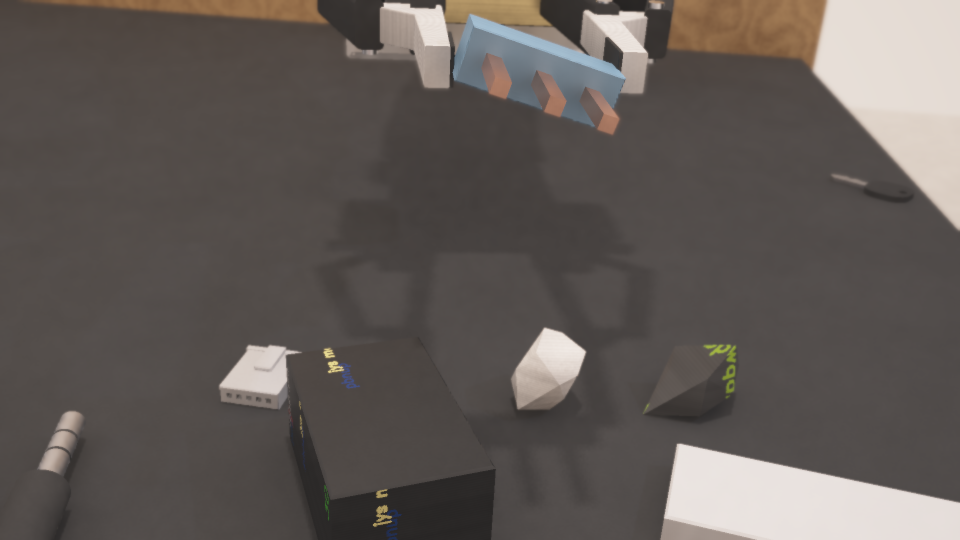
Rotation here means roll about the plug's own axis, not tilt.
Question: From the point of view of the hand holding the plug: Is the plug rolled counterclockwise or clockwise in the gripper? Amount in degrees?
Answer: 16.9° counterclockwise

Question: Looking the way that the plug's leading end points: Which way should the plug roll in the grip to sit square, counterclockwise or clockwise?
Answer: Clockwise
